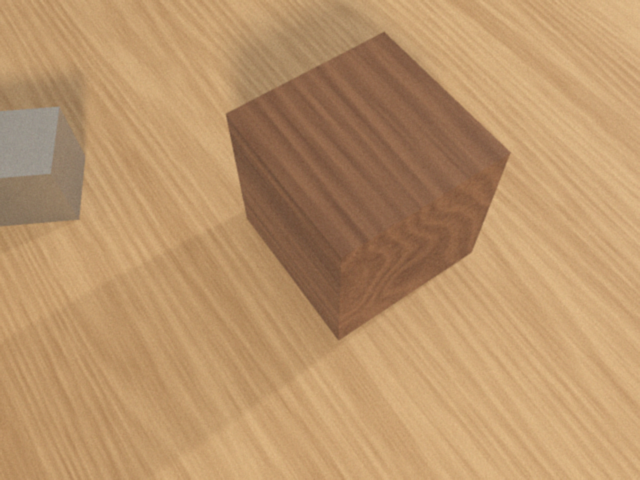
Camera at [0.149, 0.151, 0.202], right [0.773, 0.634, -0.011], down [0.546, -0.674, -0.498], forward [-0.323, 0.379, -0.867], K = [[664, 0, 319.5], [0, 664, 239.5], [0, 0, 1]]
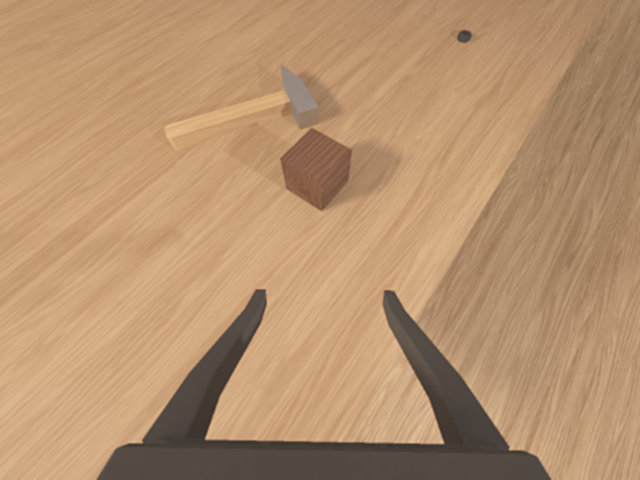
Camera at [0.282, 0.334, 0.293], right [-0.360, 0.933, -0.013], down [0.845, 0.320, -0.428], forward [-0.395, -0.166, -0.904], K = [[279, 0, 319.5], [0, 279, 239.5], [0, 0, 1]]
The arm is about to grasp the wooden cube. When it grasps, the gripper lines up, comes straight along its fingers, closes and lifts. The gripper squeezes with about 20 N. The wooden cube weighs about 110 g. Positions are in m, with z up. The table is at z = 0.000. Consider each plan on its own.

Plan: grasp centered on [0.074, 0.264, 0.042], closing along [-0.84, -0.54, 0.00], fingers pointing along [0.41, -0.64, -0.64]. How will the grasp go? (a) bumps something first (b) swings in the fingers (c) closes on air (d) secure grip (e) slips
e

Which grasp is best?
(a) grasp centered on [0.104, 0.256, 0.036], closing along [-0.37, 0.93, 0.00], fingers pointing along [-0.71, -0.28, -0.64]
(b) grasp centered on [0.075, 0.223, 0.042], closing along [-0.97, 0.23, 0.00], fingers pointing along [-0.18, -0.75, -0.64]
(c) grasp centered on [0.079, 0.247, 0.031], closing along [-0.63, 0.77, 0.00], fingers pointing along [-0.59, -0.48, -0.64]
(b)

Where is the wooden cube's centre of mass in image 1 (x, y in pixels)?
[360, 189]

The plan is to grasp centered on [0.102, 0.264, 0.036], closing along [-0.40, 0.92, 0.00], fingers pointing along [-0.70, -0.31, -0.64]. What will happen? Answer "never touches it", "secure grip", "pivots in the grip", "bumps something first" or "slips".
slips

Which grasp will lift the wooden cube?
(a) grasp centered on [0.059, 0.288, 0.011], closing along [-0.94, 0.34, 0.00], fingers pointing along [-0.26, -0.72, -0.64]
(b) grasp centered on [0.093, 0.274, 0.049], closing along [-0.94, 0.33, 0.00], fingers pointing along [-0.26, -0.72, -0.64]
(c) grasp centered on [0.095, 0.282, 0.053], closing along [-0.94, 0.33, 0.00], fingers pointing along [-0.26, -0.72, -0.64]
(b)

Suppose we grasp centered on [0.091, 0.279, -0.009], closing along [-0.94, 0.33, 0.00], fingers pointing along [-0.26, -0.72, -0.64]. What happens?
A finger hits the table on the way in.

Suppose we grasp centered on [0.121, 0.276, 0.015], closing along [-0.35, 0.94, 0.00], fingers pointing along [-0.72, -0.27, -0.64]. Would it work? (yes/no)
no

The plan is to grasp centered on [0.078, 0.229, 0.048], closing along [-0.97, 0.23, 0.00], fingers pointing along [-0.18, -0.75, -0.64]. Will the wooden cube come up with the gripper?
Yes
